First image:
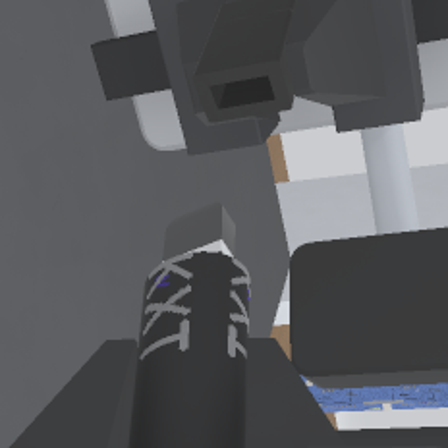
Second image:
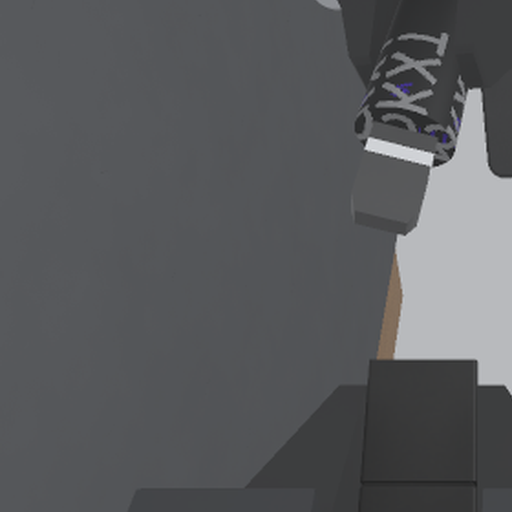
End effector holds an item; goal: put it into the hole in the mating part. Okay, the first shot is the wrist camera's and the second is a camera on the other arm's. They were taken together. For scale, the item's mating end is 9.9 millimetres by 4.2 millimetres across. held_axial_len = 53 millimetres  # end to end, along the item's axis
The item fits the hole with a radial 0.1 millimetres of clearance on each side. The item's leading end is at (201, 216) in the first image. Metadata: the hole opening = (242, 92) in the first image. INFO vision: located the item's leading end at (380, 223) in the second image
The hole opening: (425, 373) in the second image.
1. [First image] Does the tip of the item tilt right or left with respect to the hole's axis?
left
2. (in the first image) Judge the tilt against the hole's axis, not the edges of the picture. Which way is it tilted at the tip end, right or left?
left
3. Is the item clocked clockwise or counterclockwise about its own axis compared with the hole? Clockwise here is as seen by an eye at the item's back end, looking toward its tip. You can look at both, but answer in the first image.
counterclockwise
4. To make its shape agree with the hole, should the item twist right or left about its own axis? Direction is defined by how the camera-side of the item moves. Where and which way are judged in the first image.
right
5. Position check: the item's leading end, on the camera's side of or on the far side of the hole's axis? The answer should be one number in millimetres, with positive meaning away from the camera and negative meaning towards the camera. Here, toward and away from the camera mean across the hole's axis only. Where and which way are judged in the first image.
+11.4
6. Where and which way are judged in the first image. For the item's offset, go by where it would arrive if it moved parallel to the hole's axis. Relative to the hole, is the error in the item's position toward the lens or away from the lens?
Away from the lens
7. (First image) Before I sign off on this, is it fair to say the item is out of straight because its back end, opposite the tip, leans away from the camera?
No
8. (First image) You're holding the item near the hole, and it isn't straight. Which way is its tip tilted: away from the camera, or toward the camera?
away
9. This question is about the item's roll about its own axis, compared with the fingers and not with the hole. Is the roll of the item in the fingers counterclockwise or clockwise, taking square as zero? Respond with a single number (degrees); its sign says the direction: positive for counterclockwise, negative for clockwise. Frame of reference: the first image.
+26
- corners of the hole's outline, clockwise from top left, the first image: (209, 86), (268, 75), (275, 99), (217, 109)
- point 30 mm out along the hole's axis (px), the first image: (206, 211)
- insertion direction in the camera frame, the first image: [0.15, -0.70, 0.70]
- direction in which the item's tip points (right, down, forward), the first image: [-0.01, -0.67, 0.74]
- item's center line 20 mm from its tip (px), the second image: (410, 119)
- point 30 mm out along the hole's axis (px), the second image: (431, 203)
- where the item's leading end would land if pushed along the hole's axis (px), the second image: (371, 343)
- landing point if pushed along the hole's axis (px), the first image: (223, 145)
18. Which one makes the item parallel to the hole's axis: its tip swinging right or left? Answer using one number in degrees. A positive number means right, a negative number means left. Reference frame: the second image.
+10
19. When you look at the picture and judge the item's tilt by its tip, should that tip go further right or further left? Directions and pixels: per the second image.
The tip should go further right.
